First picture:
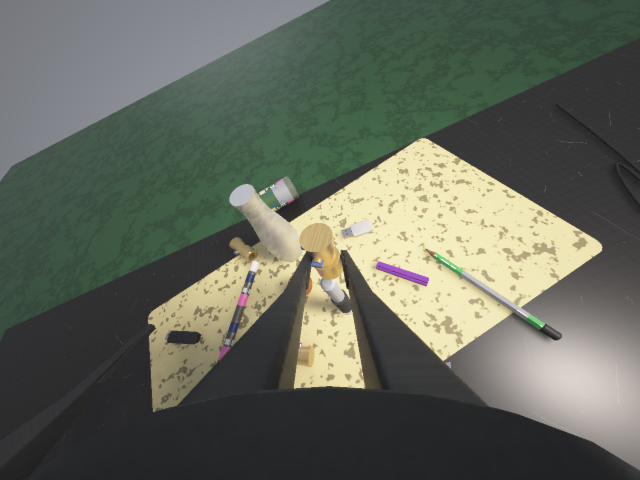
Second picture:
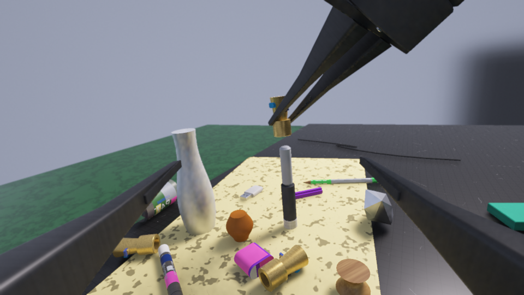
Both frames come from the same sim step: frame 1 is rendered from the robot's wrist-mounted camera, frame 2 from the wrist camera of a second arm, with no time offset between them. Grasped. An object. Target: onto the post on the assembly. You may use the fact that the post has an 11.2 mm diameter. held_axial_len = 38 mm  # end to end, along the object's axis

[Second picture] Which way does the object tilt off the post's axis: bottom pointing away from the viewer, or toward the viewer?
Toward
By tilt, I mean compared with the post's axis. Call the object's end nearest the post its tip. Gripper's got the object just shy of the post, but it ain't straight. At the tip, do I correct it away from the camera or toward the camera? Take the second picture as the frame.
Away
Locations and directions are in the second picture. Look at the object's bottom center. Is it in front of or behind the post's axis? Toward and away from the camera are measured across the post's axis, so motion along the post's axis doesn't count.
Behind
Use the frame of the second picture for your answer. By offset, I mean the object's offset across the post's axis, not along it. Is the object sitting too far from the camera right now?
Yes
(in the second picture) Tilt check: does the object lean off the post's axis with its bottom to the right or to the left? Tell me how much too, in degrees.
2° right
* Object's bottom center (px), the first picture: (330, 267)
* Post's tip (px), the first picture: (327, 282)
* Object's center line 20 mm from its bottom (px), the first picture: (323, 253)
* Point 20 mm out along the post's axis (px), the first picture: (319, 272)
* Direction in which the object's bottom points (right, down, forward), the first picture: [0.24, 0.52, 0.82]
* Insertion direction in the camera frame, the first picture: [0.27, 0.47, 0.84]
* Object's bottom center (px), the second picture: (282, 135)
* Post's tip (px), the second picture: (284, 146)
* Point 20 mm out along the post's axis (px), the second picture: (283, 126)
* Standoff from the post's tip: 10 mm
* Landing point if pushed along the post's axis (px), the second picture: (283, 144)
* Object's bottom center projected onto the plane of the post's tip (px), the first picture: (333, 272)
